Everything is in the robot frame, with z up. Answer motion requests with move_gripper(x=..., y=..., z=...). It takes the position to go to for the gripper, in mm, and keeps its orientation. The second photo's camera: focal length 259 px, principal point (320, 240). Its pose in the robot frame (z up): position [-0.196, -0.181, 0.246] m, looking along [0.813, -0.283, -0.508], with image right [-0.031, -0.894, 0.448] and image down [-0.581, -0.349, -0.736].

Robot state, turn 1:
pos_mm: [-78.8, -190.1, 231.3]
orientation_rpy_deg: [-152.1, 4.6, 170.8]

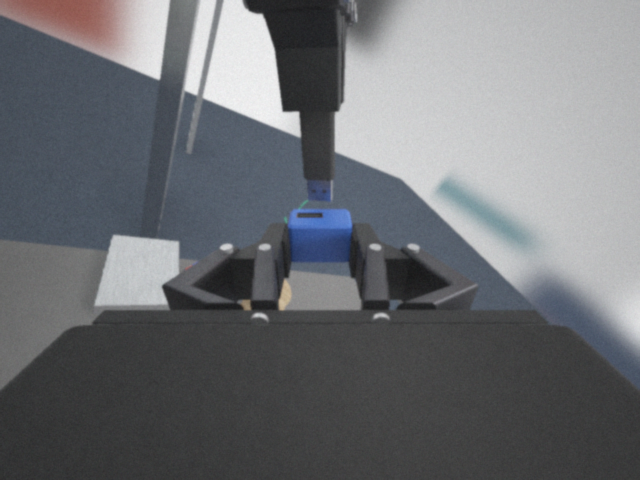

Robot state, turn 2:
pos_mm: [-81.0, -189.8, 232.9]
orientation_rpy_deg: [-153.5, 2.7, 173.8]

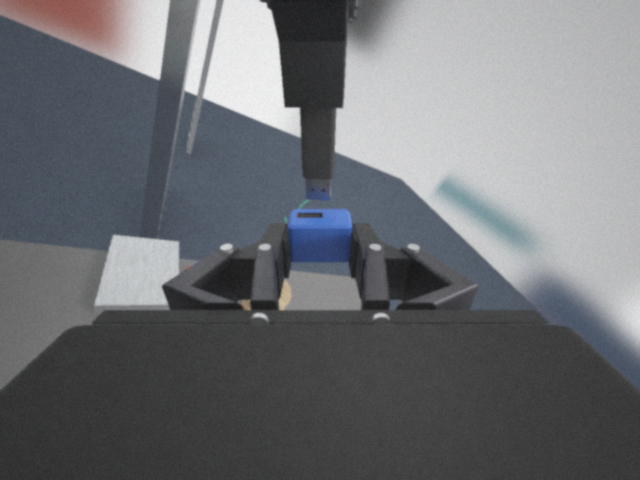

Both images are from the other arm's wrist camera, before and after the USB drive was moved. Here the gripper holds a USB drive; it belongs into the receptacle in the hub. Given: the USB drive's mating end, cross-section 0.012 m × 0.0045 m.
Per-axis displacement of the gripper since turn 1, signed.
[-2.2, 0.3, 1.6]

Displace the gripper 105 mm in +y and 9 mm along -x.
move_gripper(x=-90.0, y=-84.8, z=232.9)
